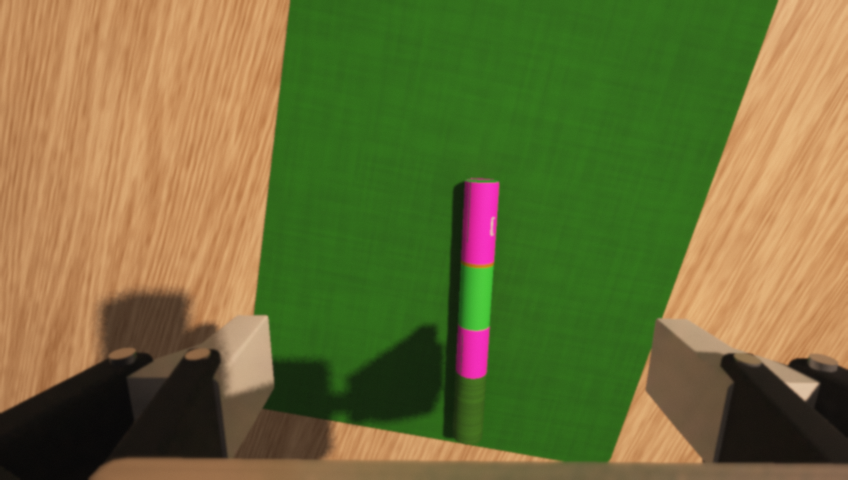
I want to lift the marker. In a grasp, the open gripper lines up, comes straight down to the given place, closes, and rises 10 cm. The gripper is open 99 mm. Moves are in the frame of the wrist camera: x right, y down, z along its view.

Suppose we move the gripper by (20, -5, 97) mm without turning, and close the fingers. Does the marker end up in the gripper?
No.

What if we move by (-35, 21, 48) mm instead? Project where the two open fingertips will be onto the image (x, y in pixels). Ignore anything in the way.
(218, 378) and (489, 380)
